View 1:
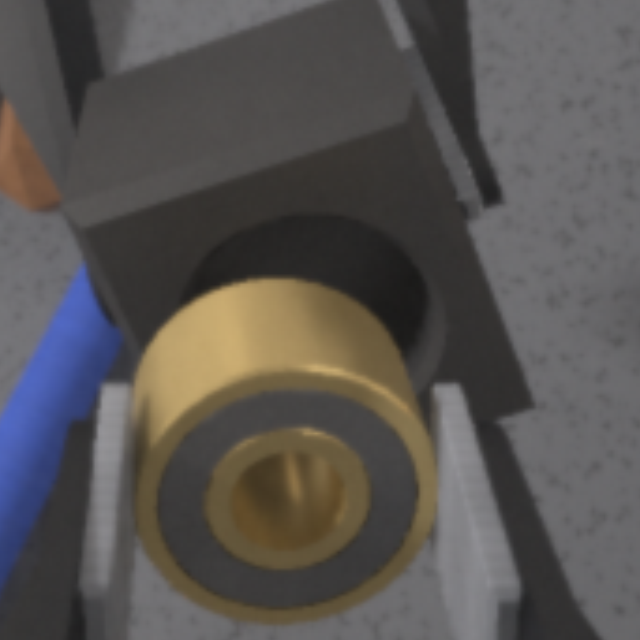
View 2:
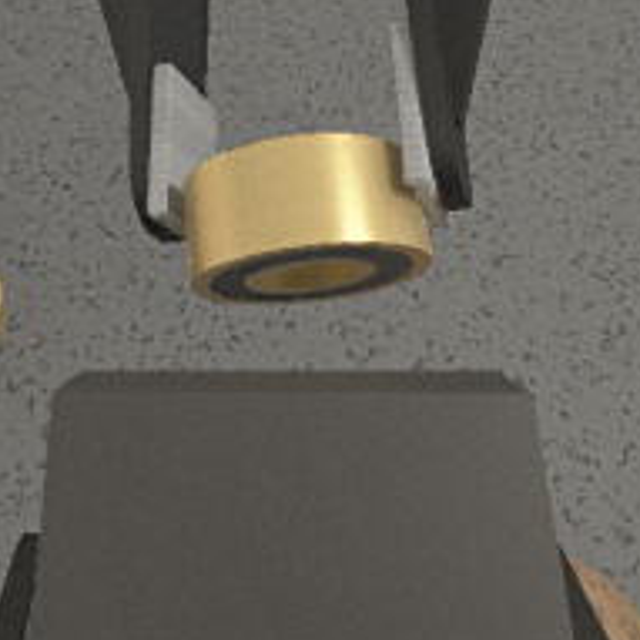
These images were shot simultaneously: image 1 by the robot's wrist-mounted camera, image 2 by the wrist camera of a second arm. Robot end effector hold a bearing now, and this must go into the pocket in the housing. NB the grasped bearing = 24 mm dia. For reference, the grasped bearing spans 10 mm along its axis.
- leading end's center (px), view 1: (269, 400)
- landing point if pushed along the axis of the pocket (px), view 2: (317, 397)
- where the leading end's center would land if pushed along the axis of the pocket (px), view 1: (263, 310)
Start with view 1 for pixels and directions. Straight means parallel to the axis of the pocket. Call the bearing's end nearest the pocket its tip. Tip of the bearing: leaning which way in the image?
Left
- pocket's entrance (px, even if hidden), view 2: (277, 403)
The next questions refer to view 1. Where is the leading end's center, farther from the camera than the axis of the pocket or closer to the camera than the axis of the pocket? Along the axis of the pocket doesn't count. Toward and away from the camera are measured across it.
closer
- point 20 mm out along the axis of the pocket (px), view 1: (335, 513)
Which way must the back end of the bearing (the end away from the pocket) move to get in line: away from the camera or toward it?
Away from the camera
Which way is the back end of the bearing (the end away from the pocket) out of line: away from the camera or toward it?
Toward it
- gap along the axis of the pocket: 11.1 mm
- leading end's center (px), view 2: (310, 276)
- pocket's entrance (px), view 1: (310, 330)
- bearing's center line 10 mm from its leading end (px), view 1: (287, 496)
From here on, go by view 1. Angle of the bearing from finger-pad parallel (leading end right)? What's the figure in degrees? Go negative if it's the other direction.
-4
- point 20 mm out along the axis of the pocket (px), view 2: (271, 202)
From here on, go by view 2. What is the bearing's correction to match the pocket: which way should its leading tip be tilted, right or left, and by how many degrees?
Left, 5 degrees
